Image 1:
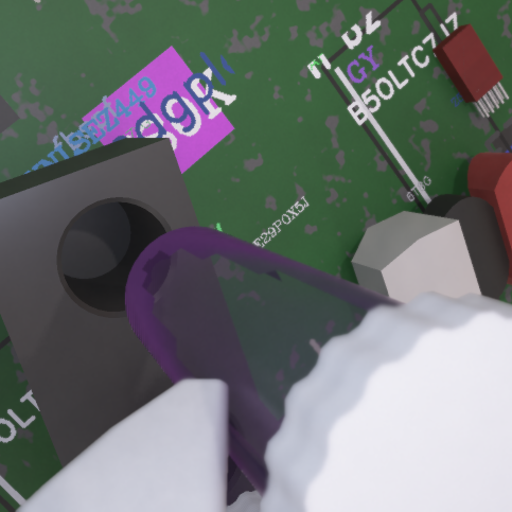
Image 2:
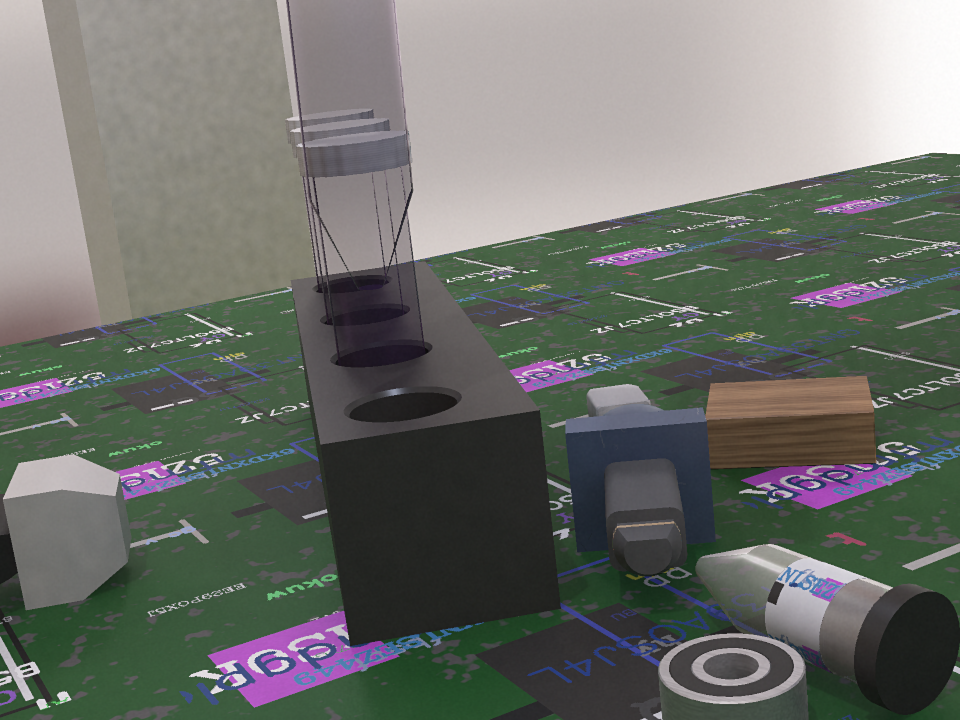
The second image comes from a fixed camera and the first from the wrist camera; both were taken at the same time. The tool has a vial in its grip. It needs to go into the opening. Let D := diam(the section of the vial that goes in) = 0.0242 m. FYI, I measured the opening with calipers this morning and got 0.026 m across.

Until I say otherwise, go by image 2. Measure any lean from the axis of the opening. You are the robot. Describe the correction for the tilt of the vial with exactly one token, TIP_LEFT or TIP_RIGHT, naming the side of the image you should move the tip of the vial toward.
TIP_RIGHT
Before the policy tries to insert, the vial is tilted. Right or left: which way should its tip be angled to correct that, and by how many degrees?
Right, 2 degrees
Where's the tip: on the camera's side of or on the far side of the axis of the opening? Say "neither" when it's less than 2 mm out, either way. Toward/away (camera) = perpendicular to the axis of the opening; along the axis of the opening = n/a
neither
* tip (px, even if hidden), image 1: (165, 274)
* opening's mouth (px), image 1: (118, 257)
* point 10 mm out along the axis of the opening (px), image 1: (127, 264)
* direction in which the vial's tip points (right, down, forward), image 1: [-0.32, -0.07, 0.95]
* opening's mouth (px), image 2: (402, 403)
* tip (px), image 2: (370, 287)
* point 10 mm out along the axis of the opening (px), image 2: (397, 363)
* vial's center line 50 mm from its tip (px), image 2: (348, 70)
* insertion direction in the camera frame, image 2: [0.11, 0.96, 0.24]
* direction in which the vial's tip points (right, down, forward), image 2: [0.08, 0.97, 0.25]
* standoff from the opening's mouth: 28.9 mm
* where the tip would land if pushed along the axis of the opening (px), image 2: (386, 405)
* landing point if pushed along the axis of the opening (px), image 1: (134, 254)
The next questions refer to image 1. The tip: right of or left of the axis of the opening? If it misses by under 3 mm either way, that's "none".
right
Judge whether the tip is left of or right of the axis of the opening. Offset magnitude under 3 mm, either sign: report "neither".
right
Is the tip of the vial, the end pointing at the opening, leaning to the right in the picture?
Yes
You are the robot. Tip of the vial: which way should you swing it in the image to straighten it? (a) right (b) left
b
